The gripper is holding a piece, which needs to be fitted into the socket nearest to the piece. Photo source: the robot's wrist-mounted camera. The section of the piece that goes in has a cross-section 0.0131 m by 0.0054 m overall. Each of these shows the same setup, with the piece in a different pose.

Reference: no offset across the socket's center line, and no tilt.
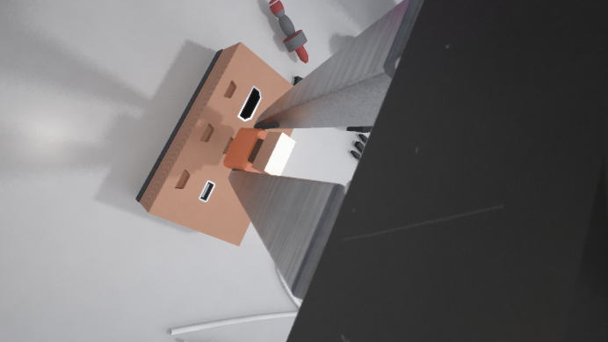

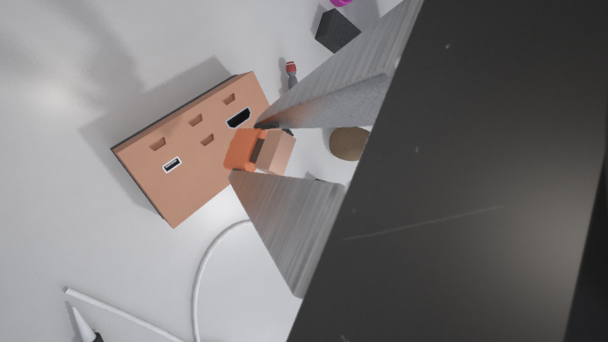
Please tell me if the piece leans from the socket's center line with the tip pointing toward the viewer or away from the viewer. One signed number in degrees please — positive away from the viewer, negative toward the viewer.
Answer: -2.6
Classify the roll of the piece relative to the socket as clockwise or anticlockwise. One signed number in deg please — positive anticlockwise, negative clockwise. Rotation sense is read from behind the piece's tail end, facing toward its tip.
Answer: 32.0
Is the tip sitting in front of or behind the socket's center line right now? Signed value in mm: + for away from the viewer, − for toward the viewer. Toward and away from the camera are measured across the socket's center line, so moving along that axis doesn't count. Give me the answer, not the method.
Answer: -1
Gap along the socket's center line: 46 mm

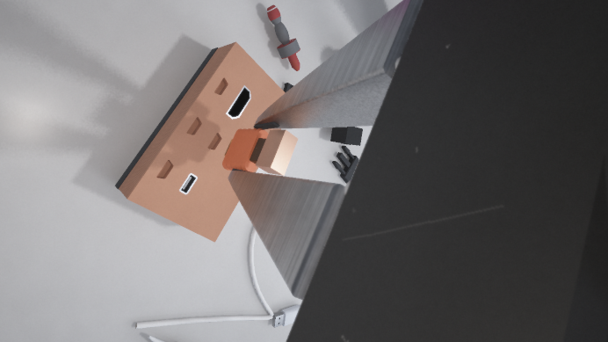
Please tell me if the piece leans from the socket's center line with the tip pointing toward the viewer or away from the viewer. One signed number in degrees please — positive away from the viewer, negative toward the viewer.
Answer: -1.6
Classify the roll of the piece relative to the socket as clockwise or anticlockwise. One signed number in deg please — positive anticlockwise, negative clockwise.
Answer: 5.7
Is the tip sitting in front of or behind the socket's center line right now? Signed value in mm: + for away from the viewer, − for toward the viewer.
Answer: 5
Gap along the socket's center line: 14 mm

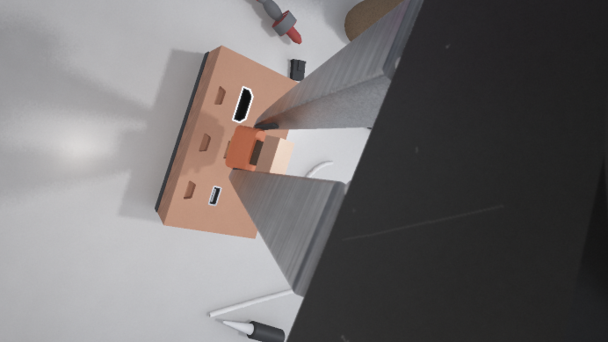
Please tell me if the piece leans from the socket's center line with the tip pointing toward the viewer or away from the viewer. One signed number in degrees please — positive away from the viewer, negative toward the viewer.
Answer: -7.1
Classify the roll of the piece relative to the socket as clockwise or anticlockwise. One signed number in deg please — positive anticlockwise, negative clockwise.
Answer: -0.1
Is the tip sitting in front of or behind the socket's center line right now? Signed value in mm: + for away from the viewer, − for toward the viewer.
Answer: -4
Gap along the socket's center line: 11 mm

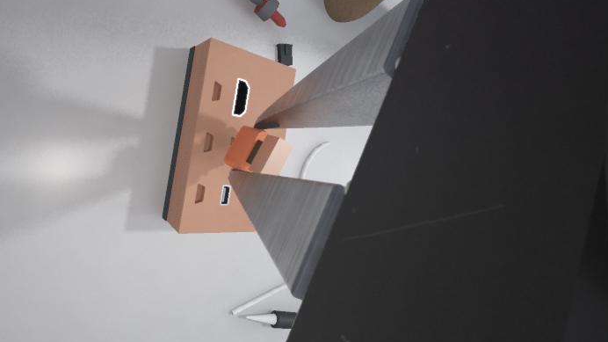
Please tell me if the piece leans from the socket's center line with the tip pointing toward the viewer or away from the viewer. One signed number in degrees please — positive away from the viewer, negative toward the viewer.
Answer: 2.9
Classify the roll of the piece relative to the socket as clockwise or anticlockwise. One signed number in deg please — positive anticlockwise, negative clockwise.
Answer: -19.4
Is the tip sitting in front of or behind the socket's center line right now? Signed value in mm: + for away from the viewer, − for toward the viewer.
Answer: -1
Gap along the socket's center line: 3 mm

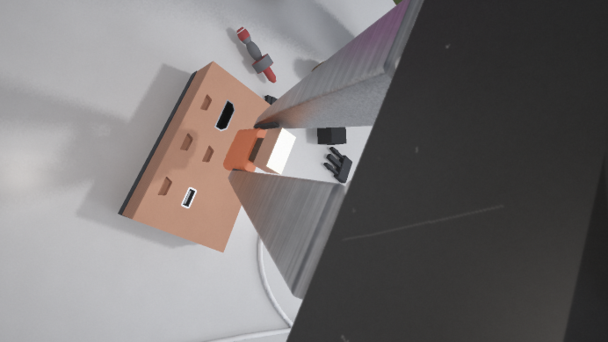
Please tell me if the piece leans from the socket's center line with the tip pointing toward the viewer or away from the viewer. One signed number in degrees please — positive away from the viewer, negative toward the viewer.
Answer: 3.2
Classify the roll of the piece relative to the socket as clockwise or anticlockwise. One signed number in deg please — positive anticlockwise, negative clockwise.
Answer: 1.0
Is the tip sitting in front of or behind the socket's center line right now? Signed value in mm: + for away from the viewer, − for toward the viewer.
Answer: 5
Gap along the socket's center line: 27 mm

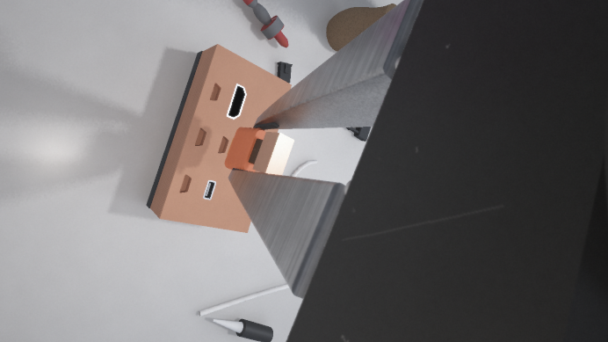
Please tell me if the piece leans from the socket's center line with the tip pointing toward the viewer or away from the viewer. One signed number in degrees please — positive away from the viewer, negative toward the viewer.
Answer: 0.0
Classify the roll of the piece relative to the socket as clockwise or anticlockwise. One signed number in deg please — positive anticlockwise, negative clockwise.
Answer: -3.9
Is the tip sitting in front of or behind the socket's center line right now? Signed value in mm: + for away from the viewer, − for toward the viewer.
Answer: -2
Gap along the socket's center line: 20 mm

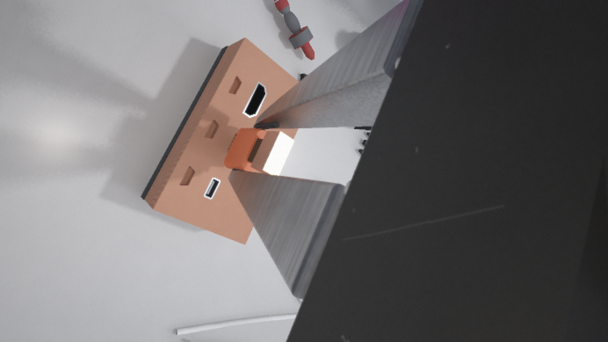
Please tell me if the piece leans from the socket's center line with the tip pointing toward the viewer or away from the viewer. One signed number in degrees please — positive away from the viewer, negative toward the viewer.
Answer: 0.0
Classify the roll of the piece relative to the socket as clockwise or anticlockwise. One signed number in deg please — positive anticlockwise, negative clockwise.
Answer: 0.7
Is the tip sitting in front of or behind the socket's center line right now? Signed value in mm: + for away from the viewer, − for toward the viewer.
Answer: -1
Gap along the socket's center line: 1 mm
